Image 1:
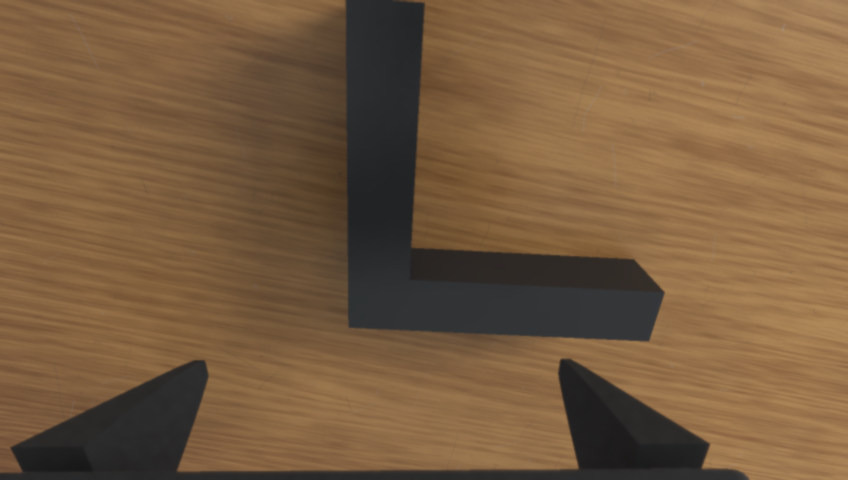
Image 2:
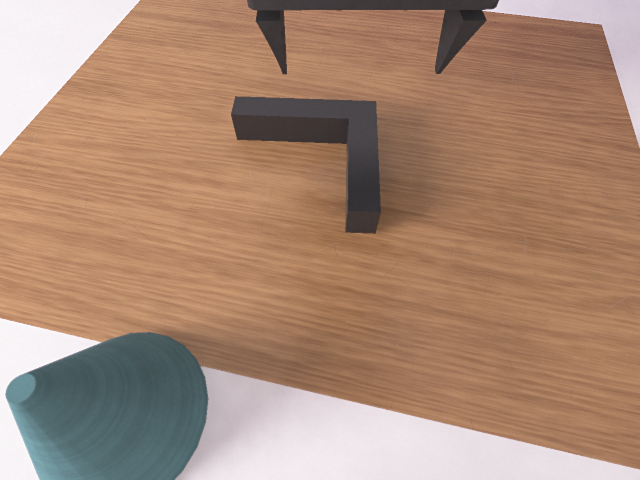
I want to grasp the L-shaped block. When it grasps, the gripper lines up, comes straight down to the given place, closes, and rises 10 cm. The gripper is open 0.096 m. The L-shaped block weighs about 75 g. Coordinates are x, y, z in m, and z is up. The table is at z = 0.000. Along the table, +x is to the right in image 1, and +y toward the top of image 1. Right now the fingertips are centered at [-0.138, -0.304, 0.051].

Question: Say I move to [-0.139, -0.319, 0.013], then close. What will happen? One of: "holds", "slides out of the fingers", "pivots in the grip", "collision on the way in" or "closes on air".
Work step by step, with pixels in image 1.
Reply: Open fingertips: [256, 330] and [522, 329]
Their height above the table: 0.013 m
Way in: a finger hits the L-shaped block at [538, 335].
Answer: collision on the way in
